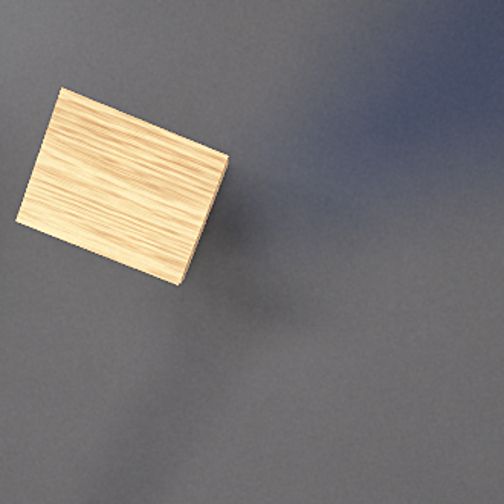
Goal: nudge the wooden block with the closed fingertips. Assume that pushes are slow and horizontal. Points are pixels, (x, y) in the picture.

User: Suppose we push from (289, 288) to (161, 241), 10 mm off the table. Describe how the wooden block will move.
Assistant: It slides, and turns clockwise by about 10° (seen from above).
